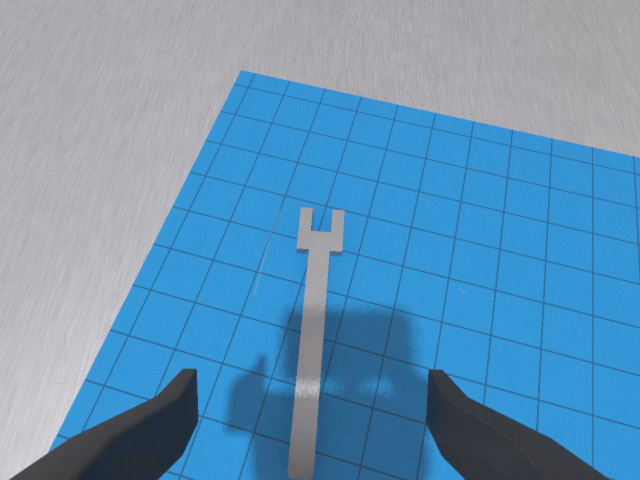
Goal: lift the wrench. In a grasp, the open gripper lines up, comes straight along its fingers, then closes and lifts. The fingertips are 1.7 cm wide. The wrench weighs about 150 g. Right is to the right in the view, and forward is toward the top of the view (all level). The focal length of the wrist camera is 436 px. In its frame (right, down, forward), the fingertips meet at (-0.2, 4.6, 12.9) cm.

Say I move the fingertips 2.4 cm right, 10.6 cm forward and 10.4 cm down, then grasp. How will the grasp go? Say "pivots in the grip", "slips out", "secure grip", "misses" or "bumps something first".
misses

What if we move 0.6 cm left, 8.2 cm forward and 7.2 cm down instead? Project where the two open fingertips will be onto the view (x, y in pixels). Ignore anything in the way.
(238, 248) and (366, 249)

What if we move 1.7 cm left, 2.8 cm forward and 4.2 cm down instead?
(187, 336) and (353, 336)

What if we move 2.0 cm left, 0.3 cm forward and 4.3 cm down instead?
(171, 402) and (347, 402)

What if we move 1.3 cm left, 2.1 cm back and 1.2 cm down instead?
(155, 474) and (383, 474)

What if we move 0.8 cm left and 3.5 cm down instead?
(199, 408) and (384, 408)

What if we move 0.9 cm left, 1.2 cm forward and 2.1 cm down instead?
(191, 367) and (384, 368)

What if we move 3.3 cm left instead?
(86, 395) and (317, 396)
